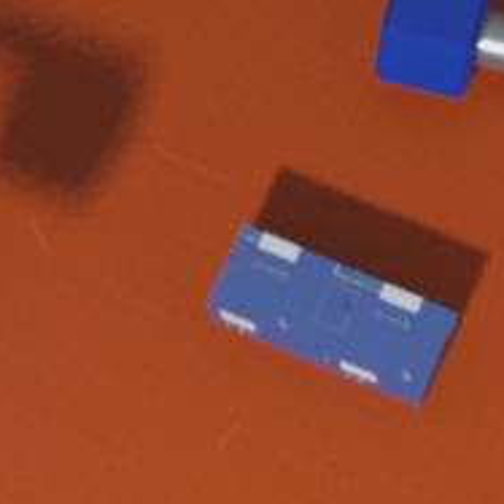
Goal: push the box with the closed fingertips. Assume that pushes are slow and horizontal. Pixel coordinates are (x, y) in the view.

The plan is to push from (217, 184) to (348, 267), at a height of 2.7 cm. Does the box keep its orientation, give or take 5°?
Yes
